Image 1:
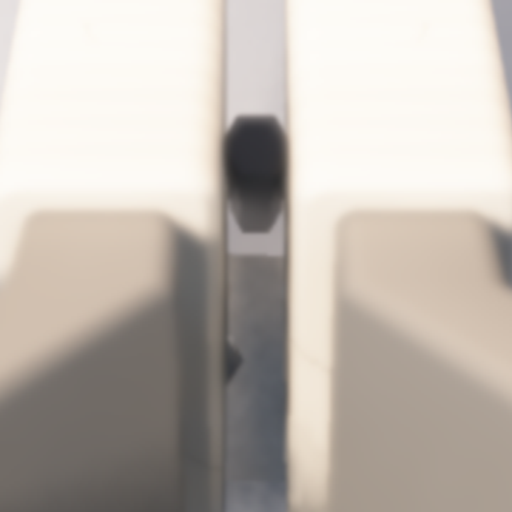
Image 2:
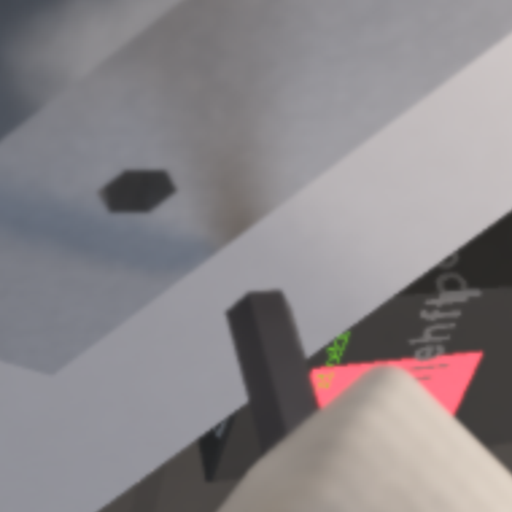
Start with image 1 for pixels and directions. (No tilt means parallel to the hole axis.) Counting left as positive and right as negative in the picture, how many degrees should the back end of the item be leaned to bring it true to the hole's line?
-3.9°
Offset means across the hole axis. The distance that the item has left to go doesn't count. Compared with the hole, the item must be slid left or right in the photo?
Left
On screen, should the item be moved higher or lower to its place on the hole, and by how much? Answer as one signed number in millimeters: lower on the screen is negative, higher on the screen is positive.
-9.3 mm
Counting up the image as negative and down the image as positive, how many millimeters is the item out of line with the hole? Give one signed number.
-9.3 mm
